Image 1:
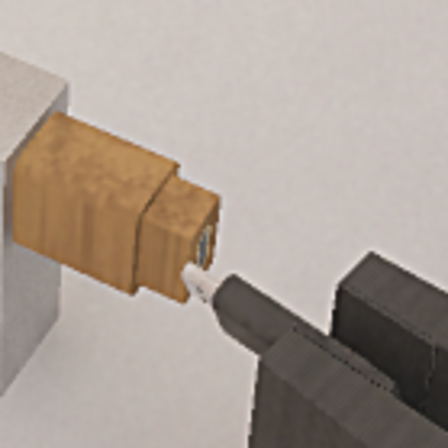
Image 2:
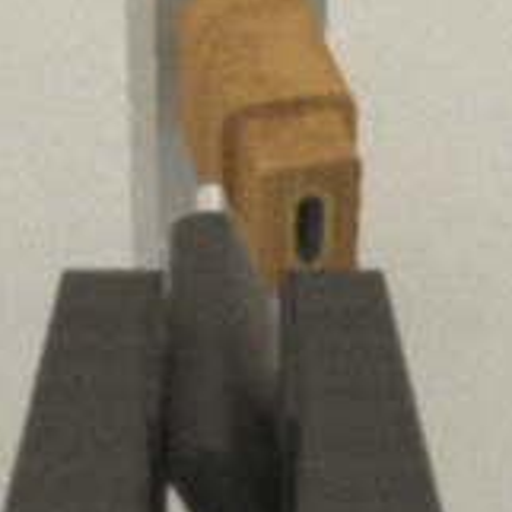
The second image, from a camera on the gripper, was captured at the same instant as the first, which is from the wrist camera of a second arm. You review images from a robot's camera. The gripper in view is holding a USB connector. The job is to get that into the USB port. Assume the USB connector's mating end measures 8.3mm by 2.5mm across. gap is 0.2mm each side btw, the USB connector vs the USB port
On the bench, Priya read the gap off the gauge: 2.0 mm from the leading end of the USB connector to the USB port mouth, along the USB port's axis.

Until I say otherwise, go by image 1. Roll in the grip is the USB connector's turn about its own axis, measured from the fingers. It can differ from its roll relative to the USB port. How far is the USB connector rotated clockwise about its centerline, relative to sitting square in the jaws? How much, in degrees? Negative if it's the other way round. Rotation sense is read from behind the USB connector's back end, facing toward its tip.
-22
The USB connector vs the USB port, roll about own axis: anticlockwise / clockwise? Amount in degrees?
22° anticlockwise
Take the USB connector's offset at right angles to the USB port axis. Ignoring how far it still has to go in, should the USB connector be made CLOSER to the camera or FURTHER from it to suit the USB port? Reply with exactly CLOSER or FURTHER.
FURTHER
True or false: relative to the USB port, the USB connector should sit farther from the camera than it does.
True
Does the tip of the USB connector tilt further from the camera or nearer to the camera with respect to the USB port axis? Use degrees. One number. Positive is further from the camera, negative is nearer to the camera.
+9
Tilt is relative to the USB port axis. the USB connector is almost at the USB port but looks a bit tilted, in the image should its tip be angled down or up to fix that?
its tip should be angled down.
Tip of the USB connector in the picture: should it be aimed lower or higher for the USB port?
lower
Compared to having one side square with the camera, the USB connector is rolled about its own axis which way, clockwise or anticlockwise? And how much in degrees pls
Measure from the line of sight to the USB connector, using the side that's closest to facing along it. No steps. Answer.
12° clockwise
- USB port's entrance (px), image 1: (202, 250)
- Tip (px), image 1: (189, 276)
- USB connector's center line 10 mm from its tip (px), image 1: (244, 313)
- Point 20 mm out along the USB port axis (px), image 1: (324, 305)
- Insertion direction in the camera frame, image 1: [-0.87, -0.36, 0.34]
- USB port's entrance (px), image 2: (309, 230)
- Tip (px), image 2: (222, 217)
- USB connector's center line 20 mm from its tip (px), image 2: (222, 368)
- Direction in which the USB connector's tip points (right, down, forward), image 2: [0.00, -0.45, 0.89]
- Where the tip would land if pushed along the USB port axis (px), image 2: (217, 203)
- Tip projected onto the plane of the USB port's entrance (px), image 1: (177, 271)
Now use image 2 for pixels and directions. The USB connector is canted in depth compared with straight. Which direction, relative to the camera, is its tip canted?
Away from the camera
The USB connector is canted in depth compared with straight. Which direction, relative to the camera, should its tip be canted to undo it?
Toward the camera
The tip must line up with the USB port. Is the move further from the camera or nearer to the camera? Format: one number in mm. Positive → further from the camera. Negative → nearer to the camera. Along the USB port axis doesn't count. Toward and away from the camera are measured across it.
+7.4
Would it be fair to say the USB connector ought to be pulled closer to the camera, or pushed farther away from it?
pushed
